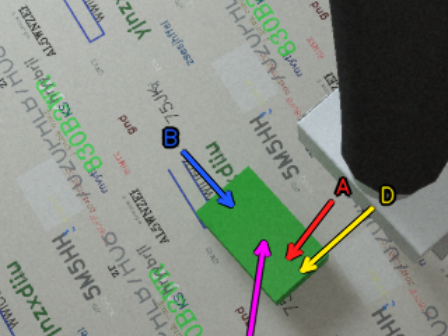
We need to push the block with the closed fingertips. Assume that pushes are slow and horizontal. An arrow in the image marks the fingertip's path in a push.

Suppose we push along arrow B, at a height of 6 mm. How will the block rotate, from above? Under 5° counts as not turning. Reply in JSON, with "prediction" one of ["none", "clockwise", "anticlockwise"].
{"prediction": "none"}
